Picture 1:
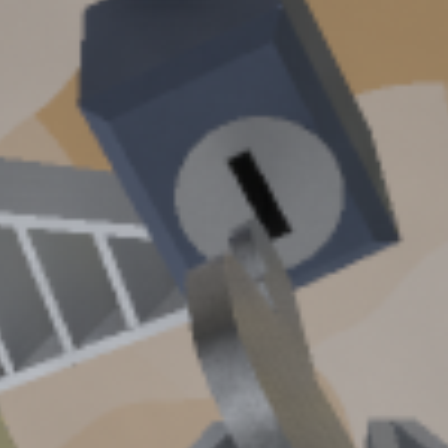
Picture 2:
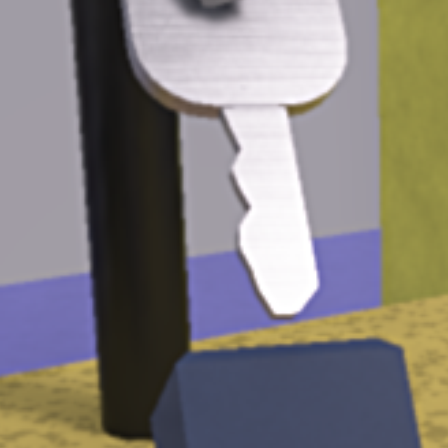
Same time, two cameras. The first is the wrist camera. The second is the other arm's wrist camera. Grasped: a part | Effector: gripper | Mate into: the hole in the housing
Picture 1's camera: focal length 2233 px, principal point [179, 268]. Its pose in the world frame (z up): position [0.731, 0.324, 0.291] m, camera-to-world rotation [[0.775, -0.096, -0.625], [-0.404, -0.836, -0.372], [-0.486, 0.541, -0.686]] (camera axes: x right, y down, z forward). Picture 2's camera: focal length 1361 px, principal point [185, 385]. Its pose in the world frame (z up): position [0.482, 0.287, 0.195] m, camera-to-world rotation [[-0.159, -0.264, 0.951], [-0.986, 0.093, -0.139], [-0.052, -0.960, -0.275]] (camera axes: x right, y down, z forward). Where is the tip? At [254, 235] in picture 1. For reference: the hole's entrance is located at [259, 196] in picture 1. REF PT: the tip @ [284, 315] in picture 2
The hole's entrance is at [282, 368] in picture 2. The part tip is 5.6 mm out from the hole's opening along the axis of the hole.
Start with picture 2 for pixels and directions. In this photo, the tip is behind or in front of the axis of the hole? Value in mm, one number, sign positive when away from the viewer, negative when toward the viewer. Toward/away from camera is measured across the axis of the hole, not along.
-0.9
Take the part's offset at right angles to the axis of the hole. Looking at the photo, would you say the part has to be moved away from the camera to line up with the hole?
Yes
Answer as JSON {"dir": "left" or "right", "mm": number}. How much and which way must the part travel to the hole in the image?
{"dir": "left", "mm": 1.0}
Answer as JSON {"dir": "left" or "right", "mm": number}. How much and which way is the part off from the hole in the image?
{"dir": "right", "mm": 1.0}
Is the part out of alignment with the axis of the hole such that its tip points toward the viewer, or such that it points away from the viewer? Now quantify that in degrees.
toward, 2°
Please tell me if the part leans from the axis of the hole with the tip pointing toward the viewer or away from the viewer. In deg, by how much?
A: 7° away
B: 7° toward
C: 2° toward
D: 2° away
C
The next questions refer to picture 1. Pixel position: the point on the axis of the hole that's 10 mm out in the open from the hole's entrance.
[265, 242]
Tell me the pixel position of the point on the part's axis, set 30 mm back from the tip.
[291, 396]
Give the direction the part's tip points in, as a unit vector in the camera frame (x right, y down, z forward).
[-0.05, -0.39, 0.92]
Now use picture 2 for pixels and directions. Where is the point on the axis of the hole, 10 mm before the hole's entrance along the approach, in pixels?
[269, 282]
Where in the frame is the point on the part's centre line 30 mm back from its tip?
[243, 77]
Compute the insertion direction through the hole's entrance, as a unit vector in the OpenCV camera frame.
[0.13, 0.95, -0.29]
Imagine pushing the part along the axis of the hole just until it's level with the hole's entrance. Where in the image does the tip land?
[292, 364]
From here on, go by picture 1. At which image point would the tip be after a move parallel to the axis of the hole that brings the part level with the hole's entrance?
[251, 209]
